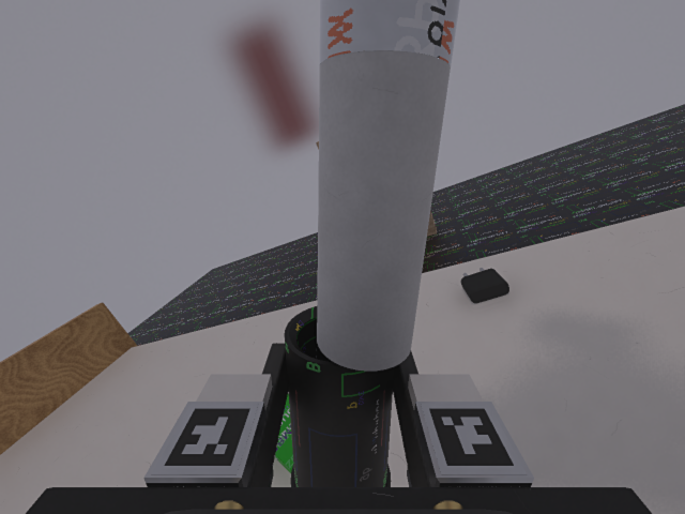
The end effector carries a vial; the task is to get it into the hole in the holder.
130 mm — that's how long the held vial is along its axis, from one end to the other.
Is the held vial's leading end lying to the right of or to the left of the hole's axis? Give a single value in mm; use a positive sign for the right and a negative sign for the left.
6.6

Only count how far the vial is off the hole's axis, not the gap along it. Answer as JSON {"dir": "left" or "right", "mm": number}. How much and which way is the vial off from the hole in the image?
{"dir": "right", "mm": 6.6}

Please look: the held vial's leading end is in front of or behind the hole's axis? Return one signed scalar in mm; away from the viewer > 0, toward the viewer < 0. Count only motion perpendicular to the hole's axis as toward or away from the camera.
-6.9

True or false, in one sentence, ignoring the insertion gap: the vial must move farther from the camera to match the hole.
True, it must move farther from the camera.

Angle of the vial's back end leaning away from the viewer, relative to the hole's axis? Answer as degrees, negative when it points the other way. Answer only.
-1

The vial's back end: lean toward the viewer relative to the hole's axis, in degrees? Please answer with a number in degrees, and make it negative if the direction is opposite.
1

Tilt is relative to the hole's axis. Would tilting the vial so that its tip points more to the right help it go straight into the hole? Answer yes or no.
yes

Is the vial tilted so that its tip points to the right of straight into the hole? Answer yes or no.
no
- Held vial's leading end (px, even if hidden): (363, 341)
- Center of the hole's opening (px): (340, 328)
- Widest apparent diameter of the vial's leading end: 84 px
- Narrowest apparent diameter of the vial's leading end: 51 px
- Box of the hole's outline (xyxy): [295, 307, 384, 356]
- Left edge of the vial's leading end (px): (321, 339)
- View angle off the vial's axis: 54°

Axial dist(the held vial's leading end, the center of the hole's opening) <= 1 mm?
Yes
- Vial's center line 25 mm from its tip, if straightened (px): (365, 254)
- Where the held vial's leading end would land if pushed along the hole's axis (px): (363, 343)
